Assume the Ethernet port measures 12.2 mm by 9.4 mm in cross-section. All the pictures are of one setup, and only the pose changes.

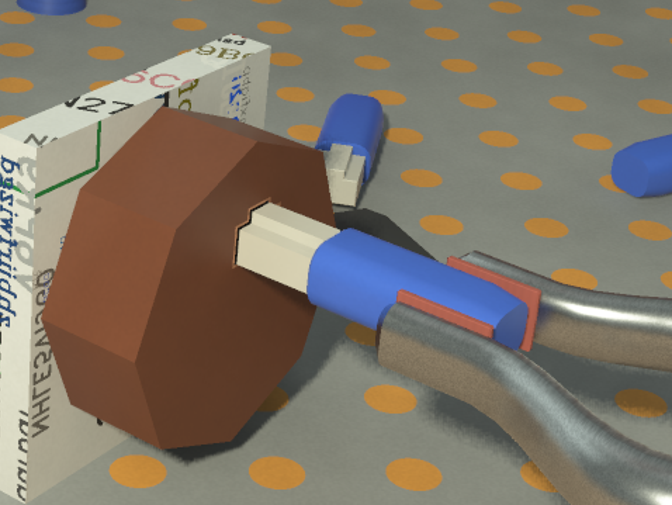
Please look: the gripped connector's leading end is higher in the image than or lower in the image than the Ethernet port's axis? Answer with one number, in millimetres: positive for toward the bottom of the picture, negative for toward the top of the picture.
0.0
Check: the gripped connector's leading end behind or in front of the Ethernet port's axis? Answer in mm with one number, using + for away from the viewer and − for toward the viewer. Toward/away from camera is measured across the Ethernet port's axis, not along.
0.0
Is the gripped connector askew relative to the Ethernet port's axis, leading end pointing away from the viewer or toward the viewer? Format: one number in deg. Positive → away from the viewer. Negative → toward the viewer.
0.0
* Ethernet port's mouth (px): (256, 235)

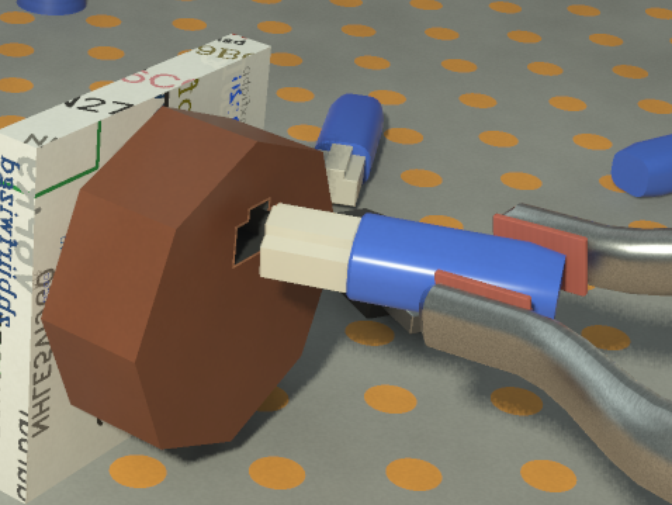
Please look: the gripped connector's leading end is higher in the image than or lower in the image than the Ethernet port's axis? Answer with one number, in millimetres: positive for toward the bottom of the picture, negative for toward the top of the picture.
-0.1
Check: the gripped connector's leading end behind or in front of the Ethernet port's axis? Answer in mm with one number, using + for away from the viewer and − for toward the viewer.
-4.0
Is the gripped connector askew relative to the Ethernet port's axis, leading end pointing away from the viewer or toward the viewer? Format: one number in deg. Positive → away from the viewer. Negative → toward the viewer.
-18.2
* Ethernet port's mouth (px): (256, 235)

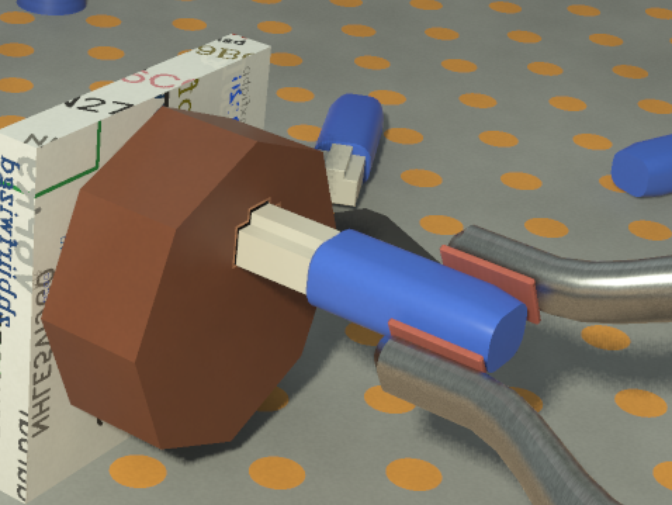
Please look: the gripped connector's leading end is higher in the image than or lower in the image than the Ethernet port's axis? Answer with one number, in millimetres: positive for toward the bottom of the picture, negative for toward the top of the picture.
+0.2
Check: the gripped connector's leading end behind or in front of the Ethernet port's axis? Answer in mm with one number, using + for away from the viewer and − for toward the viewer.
-0.1
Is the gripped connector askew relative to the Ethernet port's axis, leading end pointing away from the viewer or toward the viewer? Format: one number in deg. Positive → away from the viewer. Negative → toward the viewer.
0.0
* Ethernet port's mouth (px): (256, 235)

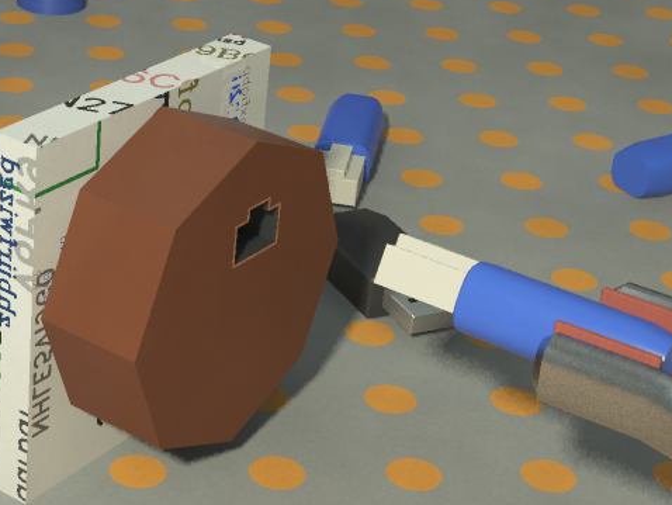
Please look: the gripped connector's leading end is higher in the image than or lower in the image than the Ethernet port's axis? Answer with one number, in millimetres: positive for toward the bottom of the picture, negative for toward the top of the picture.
-3.7
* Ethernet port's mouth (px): (256, 235)

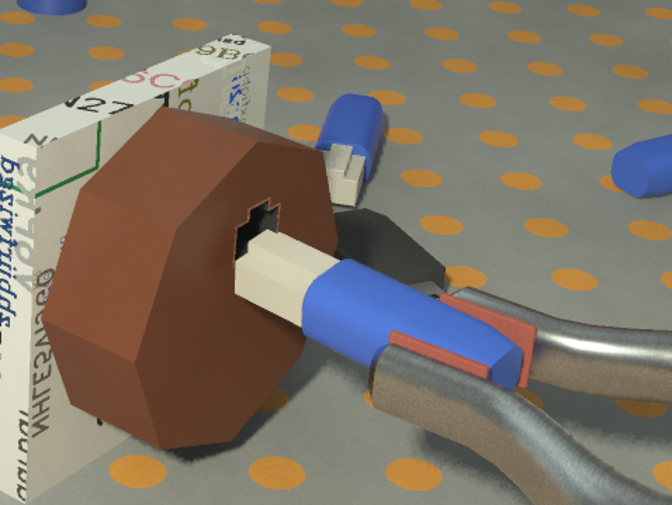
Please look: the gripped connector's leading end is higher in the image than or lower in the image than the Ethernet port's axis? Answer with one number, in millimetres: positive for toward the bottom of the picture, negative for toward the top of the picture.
+4.2
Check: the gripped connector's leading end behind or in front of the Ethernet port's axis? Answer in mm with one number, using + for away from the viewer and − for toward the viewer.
-2.6
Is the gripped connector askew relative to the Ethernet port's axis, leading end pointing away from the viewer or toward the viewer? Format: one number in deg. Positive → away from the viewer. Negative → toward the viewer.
+1.7
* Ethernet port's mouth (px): (256, 235)

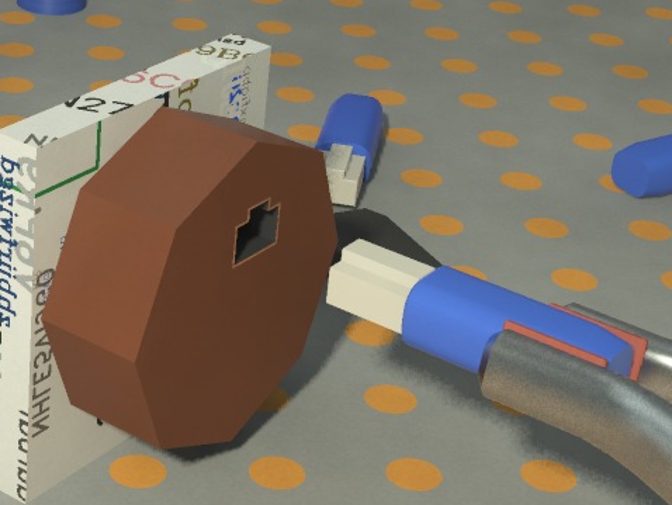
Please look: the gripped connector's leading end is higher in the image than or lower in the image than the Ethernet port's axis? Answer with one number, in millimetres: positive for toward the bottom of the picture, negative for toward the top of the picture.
+0.1
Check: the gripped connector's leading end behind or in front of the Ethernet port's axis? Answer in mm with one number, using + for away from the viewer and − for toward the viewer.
0.0
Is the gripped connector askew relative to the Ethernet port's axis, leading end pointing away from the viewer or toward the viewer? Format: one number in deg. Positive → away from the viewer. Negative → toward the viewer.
0.0
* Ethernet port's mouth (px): (256, 235)

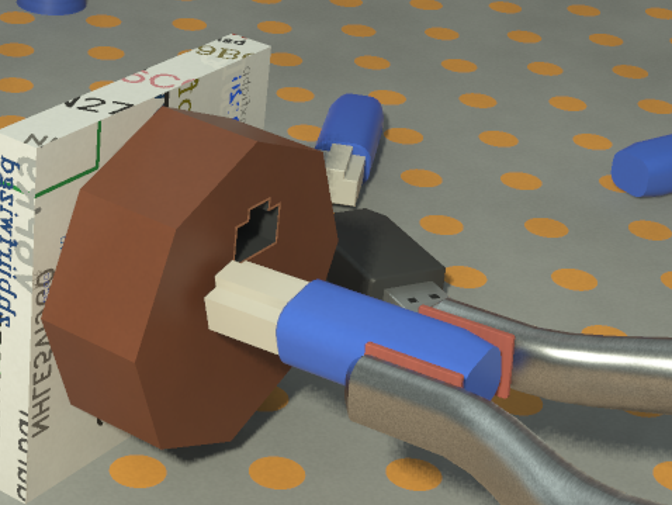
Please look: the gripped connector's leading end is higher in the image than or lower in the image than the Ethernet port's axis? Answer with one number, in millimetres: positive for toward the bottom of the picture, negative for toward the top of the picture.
+11.2
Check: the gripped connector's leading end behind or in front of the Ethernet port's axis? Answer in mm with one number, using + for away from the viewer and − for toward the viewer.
-5.6
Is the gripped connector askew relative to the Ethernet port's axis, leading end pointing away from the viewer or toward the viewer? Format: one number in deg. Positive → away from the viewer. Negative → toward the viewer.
+2.0
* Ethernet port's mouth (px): (256, 235)

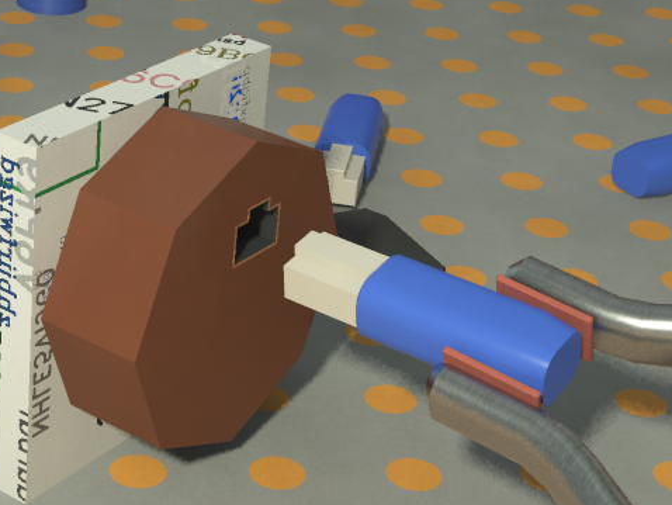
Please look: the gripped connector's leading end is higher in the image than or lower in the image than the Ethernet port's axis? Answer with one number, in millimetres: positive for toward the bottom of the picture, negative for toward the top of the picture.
+1.5
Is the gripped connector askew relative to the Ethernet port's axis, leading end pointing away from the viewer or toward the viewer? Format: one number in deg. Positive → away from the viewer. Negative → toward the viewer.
+0.2
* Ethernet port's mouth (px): (256, 235)
